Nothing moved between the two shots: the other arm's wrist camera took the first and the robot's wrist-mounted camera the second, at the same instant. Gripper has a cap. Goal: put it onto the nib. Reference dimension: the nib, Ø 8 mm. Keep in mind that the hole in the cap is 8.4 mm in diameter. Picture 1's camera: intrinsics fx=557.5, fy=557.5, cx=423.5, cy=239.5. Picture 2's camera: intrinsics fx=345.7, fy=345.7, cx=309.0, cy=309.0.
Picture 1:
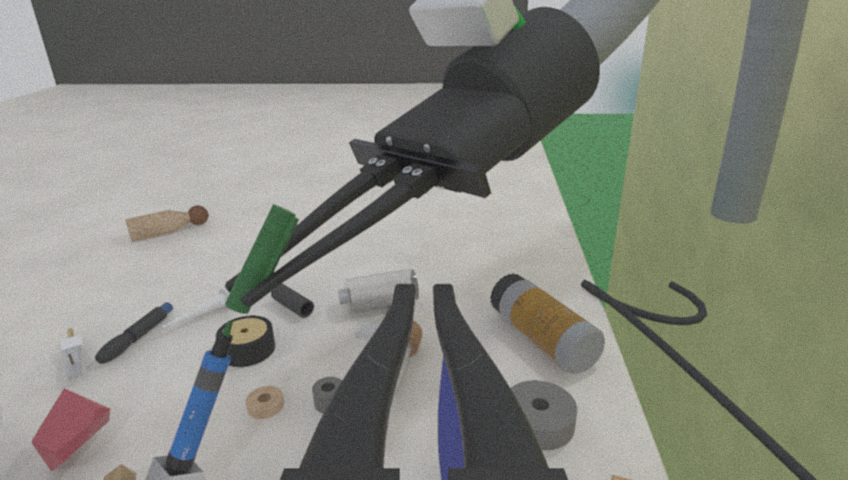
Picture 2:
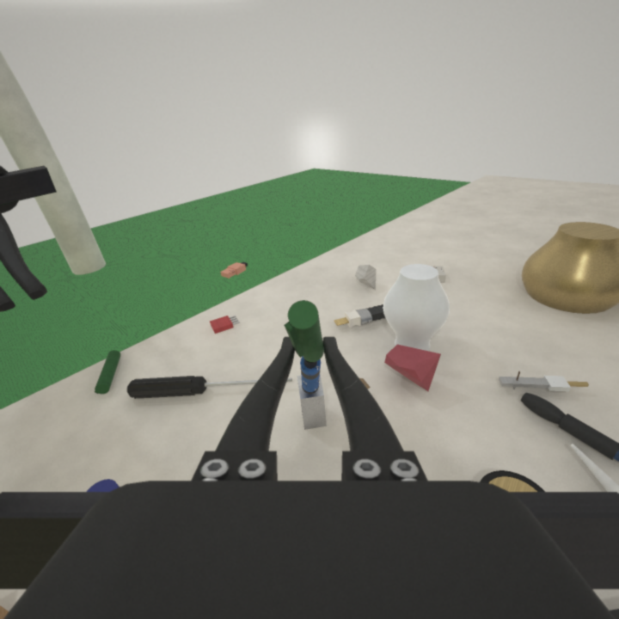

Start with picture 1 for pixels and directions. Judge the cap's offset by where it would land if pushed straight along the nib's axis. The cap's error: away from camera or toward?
Away from the camera.
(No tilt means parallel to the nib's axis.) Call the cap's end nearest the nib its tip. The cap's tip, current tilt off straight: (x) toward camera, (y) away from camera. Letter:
y
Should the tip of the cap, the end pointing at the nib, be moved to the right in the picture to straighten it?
Yes
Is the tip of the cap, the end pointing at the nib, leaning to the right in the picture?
No
